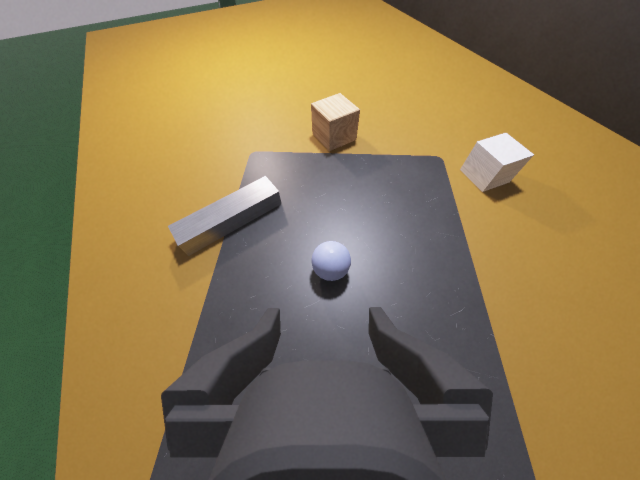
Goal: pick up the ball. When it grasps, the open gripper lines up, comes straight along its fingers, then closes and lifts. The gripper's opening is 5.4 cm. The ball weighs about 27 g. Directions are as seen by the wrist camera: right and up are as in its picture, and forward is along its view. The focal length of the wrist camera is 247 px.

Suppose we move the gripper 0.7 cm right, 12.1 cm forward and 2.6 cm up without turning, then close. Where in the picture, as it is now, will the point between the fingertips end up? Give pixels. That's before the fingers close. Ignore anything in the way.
(329, 261)

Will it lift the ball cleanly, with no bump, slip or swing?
Yes

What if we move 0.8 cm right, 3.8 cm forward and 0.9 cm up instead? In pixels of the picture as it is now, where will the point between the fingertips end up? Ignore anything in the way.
(334, 293)

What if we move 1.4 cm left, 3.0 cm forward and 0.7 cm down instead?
(304, 317)
